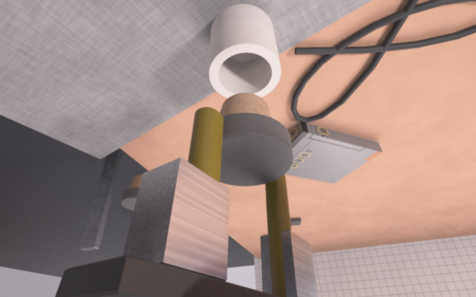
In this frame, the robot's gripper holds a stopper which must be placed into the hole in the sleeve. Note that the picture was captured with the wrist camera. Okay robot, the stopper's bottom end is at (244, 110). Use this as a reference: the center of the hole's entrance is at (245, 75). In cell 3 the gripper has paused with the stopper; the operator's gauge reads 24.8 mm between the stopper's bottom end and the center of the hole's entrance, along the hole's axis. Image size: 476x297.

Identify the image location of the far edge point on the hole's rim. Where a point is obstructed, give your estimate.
(246, 95)
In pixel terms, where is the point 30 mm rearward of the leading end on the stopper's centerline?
(245, 160)
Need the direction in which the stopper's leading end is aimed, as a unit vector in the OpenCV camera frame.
[0.01, -0.81, 0.59]
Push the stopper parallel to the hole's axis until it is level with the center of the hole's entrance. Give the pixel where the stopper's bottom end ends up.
(242, 76)
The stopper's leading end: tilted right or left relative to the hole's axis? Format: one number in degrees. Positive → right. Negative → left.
3
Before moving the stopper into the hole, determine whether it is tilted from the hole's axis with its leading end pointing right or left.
right
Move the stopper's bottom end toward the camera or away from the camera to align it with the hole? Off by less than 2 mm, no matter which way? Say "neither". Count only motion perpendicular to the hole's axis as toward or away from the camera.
neither
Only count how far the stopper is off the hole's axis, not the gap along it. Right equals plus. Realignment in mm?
1.5 mm
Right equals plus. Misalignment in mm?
-1.5 mm
